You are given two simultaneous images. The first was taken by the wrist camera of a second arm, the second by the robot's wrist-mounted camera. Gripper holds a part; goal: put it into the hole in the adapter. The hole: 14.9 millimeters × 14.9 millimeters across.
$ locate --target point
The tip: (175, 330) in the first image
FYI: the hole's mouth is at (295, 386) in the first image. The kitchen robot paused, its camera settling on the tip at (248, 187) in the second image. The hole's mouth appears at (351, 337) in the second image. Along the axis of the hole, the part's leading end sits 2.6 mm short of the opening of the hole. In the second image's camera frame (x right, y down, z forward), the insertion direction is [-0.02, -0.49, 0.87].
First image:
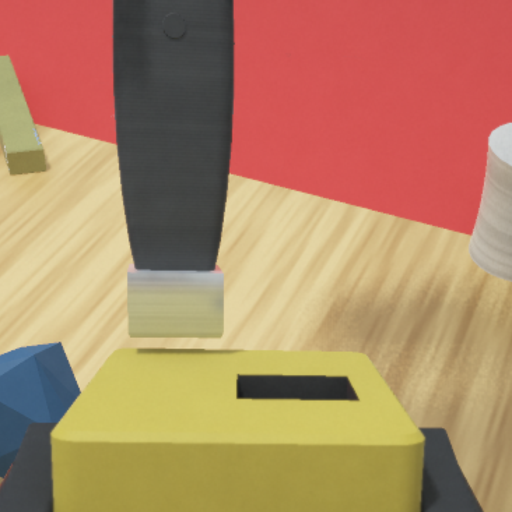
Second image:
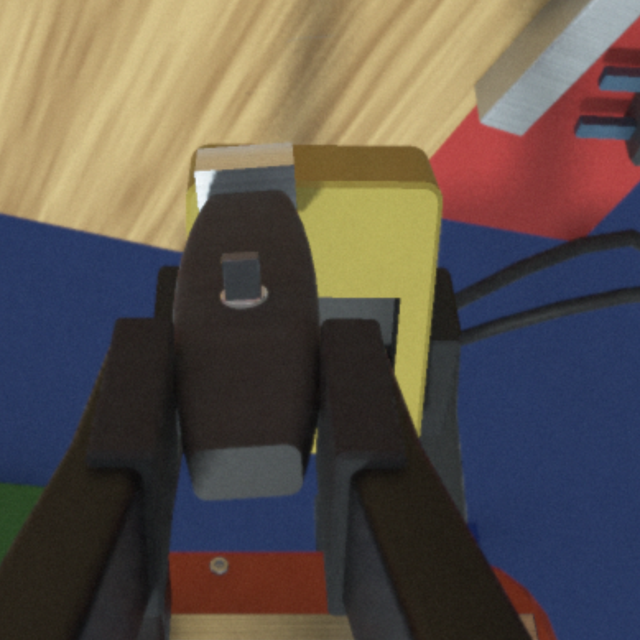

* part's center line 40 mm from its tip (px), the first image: (173, 52)
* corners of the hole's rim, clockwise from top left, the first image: (236, 374), (347, 375), (360, 400), (236, 399)
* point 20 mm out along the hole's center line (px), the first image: (299, 226)
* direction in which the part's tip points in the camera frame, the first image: [-0.03, 0.97, 0.25]
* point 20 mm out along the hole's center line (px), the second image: (362, 406)
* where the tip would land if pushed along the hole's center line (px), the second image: (248, 180)
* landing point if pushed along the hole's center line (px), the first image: (175, 347)

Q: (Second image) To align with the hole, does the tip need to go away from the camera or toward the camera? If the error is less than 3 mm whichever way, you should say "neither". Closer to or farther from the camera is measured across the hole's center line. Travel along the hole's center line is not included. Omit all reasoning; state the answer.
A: away

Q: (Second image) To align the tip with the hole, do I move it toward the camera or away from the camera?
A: away

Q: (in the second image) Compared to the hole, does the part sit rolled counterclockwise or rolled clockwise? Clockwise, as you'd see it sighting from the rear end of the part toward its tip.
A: counterclockwise

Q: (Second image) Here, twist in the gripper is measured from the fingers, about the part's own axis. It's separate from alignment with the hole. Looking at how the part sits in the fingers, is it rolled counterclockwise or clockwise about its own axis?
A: counterclockwise

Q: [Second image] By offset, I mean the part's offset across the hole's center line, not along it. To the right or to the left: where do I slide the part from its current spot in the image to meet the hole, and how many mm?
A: To the right, 14.0 mm

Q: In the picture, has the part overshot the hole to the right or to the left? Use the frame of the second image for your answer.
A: It has overshot to the left.

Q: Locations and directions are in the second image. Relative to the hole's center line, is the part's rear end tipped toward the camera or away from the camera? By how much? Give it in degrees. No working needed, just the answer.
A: 0 degrees

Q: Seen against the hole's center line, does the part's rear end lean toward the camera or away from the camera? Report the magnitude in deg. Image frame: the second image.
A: 0 degrees

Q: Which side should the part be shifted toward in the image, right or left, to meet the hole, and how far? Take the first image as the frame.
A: Right, 16.6 mm
